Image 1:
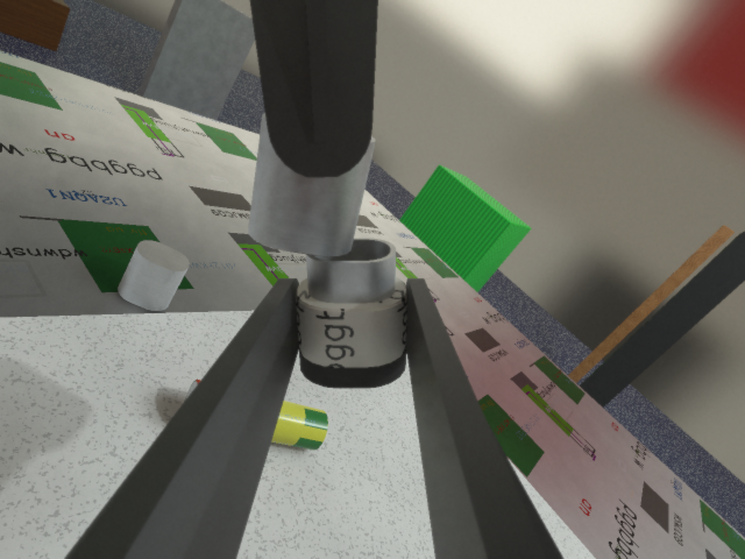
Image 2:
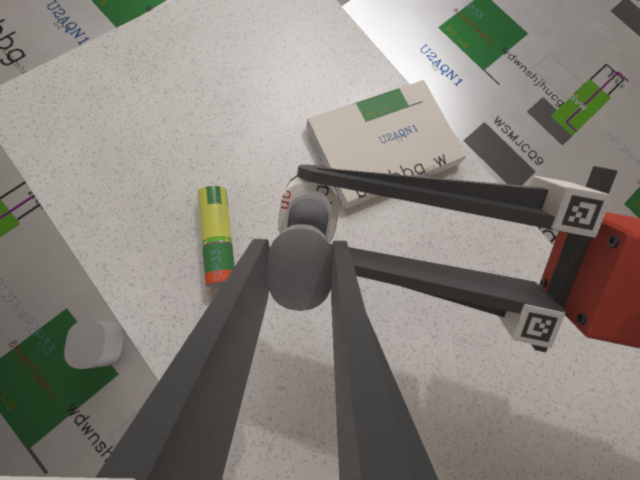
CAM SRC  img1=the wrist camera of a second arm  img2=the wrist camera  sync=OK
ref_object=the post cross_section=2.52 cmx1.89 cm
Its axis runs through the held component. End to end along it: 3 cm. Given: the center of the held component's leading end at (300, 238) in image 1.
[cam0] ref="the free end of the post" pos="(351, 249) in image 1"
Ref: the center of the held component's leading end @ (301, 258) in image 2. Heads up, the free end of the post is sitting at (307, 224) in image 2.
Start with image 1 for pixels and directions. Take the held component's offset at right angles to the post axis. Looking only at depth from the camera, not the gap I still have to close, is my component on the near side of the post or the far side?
It's on the far side.
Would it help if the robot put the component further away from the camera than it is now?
No
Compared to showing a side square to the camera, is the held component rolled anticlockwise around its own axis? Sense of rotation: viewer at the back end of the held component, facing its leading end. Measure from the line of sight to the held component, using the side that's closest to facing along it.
yes
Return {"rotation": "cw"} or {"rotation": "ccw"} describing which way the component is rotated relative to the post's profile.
{"rotation": "ccw"}
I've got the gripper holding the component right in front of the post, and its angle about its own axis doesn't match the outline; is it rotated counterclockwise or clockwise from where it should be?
It's rotated 8.2° counterclockwise from where it should be.
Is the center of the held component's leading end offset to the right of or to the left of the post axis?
left
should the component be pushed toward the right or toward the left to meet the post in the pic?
toward the right
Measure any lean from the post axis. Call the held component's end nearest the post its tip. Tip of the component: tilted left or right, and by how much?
Left by 12.9°
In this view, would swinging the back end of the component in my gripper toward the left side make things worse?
No
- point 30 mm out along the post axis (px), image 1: (348, 138)
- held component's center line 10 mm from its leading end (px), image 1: (306, 204)
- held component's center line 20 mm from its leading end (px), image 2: (300, 265)
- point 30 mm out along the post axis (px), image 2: (304, 248)
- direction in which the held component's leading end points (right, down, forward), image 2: [-0.03, -0.09, 1.00]
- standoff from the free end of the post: 3.3 mm
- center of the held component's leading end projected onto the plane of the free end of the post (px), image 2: (301, 255)
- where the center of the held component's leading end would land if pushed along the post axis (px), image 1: (301, 249)
